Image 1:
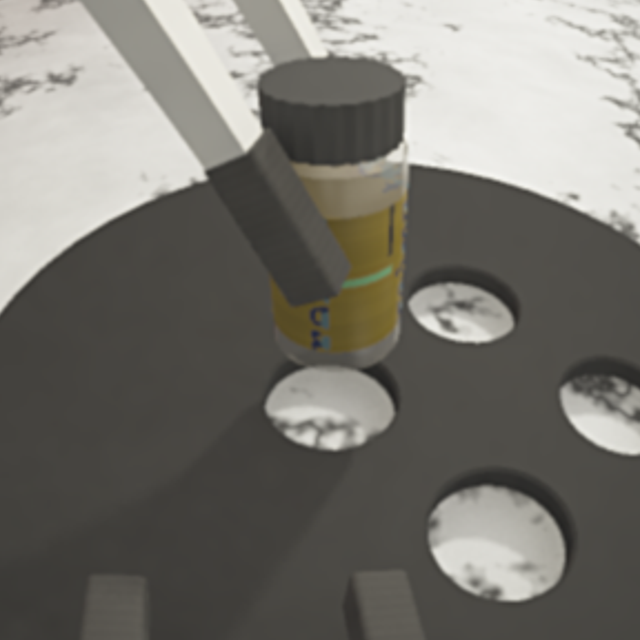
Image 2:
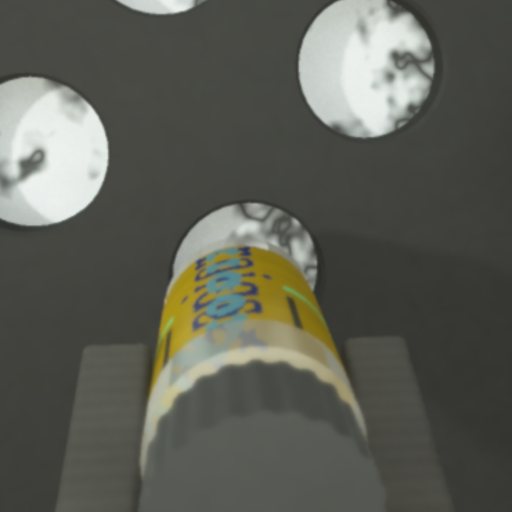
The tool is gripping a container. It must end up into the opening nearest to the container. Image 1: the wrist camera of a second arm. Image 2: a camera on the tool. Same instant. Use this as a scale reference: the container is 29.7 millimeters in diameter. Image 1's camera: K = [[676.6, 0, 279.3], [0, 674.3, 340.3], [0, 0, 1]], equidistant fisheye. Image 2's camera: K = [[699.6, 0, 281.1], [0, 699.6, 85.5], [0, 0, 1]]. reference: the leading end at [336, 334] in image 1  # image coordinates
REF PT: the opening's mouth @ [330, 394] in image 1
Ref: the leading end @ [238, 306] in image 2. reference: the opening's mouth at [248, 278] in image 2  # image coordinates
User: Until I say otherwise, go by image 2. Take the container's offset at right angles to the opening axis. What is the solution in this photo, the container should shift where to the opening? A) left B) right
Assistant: B
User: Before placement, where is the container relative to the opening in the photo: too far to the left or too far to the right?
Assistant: It's too far to the left.
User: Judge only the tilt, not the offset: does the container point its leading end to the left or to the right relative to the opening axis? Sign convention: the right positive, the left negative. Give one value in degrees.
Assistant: 1
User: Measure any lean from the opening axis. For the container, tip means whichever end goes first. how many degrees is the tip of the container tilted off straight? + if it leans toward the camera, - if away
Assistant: +3°
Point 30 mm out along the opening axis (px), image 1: [335, 305]
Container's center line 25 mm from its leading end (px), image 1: [335, 249]
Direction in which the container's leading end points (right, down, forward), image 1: [0.06, 0.74, 0.67]
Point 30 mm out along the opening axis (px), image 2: [259, 326]
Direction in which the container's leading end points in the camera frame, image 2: [-0.10, -0.08, 0.99]
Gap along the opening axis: 18.2 mm
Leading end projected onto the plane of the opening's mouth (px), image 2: [234, 279]
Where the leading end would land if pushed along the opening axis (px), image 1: [333, 385]
